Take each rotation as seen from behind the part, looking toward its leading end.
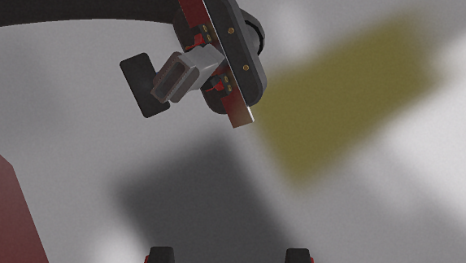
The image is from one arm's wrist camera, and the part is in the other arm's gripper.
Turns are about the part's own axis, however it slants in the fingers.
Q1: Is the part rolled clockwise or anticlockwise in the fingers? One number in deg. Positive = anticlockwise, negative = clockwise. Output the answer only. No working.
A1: -27.6
